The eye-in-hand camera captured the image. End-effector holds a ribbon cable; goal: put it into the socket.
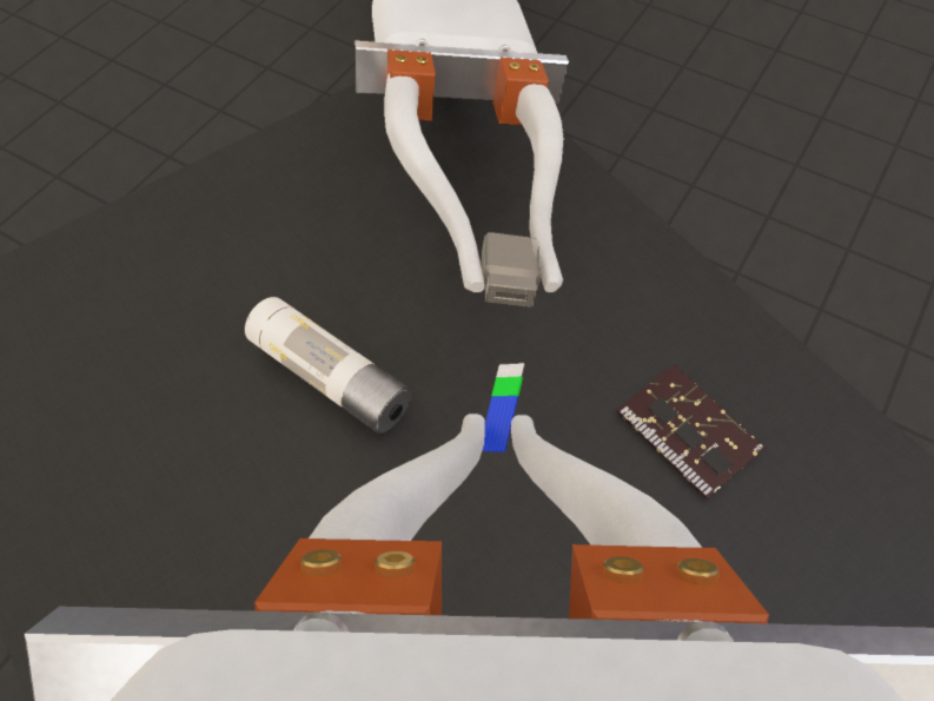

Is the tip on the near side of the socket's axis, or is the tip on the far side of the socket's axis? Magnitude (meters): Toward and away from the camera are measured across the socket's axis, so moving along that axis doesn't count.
Far side, 0.001 m
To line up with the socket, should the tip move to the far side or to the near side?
Near side
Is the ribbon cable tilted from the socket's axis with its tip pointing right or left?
Right
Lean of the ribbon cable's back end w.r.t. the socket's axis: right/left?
Left
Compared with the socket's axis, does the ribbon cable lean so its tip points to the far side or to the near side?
Near side
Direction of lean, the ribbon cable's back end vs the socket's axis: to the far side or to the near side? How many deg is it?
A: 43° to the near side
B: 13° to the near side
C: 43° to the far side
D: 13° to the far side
D
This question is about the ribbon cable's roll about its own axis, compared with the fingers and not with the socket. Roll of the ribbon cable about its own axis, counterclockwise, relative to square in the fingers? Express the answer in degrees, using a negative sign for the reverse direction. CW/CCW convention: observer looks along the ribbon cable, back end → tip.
+30
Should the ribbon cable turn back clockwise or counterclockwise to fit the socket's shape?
clockwise
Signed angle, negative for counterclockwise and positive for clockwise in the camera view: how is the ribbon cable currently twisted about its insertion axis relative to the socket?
-37°
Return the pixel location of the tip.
(512, 365)
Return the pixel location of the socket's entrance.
(511, 296)
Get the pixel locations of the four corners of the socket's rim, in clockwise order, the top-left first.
(496, 292), (526, 295), (525, 300), (495, 297)
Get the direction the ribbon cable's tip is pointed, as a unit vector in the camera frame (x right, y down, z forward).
[0.23, -0.91, 0.36]
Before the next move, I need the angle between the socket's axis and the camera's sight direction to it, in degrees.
44°
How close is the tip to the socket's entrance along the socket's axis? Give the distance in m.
0.026 m
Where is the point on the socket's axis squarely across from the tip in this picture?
(512, 361)
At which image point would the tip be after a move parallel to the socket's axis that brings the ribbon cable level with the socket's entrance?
(511, 299)
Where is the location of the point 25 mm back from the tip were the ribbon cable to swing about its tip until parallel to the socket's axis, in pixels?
(513, 437)
